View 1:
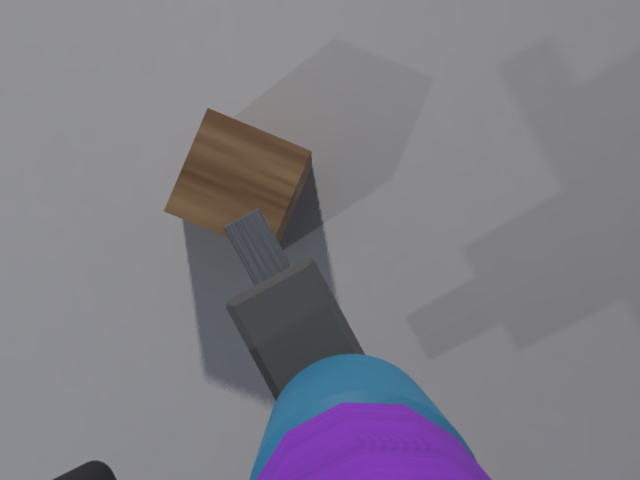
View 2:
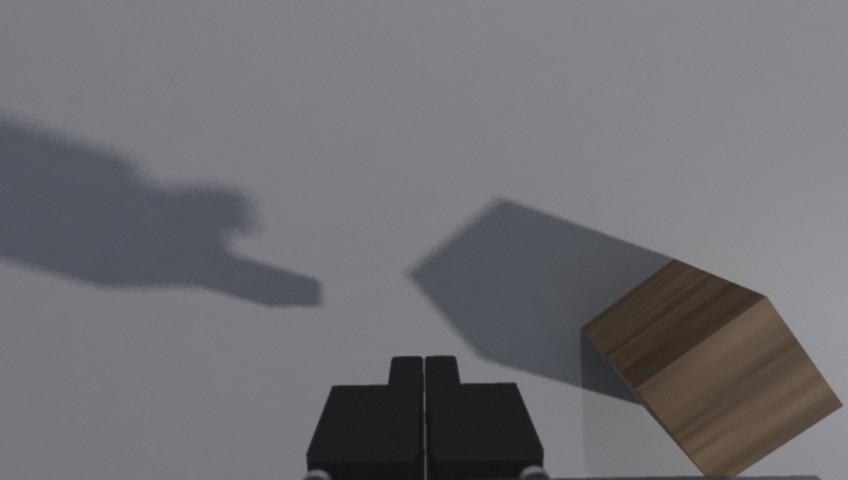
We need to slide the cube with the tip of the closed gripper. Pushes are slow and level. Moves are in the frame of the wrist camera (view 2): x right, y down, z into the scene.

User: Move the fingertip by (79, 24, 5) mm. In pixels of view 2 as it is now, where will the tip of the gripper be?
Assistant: (691, 445)

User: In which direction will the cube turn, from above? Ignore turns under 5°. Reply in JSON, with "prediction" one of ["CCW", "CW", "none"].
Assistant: {"prediction": "CCW"}

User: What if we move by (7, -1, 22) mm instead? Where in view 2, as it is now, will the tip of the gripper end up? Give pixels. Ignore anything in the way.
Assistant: (445, 348)
